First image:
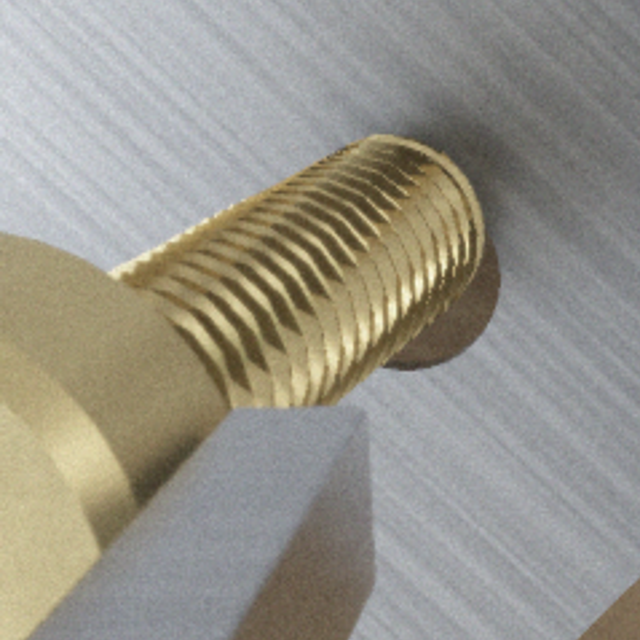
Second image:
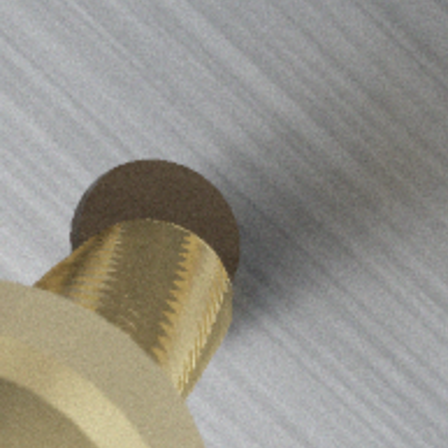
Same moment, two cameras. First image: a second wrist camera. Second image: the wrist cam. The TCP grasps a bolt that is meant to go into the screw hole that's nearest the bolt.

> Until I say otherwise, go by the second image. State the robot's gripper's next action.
Swing the bolt's rear end 8° left, pivoting on its tip. Move the bolt 6 mm toward the top of the picture. Then guide it straight in.
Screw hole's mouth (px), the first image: (403, 276)
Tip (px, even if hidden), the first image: (396, 226)
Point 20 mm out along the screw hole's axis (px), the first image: (352, 338)
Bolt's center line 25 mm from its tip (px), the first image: (289, 300)
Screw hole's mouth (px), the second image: (155, 243)
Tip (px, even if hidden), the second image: (149, 297)
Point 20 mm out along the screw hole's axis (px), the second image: (89, 282)
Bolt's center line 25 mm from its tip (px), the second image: (99, 355)
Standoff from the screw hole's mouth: 3 mm
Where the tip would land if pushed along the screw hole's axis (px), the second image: (156, 292)
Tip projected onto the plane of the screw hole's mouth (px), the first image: (402, 220)
